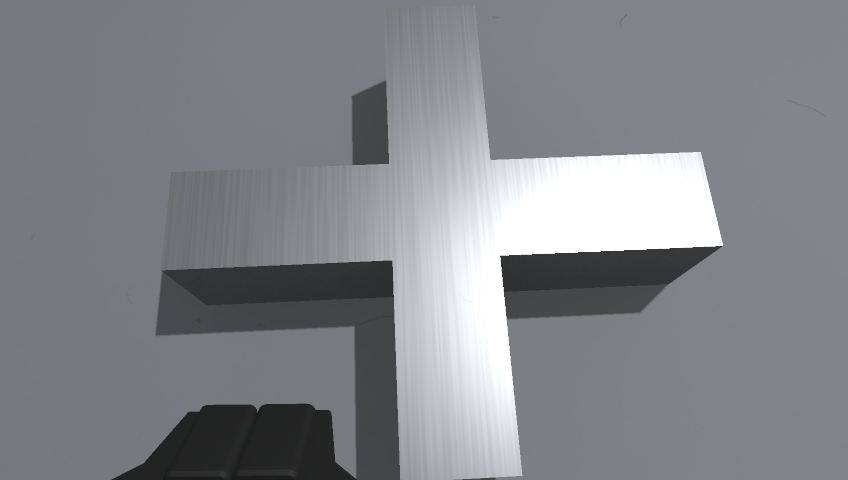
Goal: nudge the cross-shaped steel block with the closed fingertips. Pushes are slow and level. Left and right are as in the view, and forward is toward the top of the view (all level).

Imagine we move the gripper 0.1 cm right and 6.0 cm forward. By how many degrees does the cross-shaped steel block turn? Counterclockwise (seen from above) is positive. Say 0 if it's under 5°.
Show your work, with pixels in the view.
The push goes from (261, 435) to (293, 112).
In the view, it goes mostly up.
The center of mass is at (440, 232). Projected to the push's height, it's at (440, 227).
The push's line passes left of the center of mass.
Pushing up, left of the center of mass, turns it clockwise.
Answer: -37

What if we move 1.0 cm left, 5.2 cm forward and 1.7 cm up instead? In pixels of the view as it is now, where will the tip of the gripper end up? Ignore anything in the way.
(206, 98)

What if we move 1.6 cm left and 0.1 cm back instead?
(162, 444)

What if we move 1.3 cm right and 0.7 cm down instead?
(346, 437)

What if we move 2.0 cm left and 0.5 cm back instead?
(131, 470)
